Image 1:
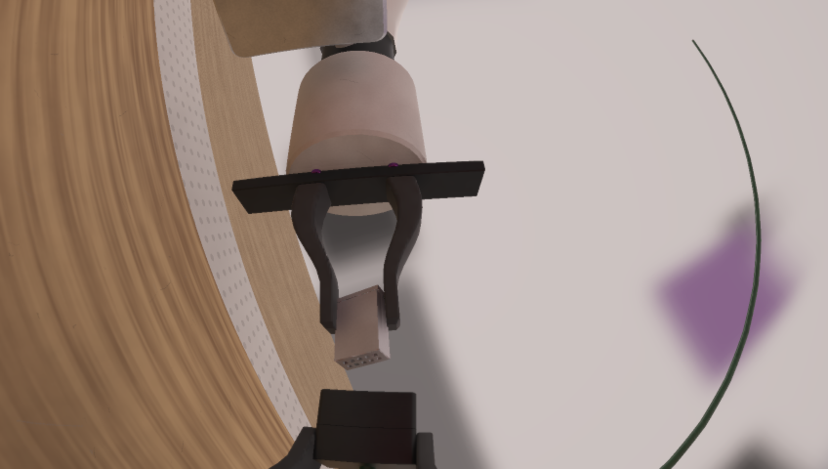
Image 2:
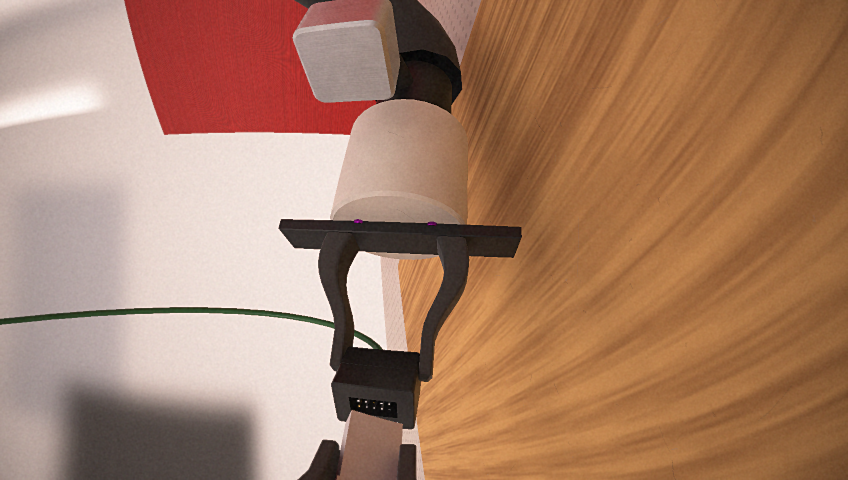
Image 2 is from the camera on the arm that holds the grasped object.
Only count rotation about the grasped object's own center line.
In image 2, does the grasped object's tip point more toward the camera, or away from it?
Away
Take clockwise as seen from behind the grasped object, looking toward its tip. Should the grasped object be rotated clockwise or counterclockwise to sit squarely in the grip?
Counterclockwise
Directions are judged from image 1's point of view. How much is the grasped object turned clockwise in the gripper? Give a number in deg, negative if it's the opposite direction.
-22
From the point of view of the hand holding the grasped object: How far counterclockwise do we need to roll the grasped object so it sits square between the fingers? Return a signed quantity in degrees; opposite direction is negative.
22
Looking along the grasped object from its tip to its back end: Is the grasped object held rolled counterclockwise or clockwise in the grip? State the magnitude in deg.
22° counterclockwise
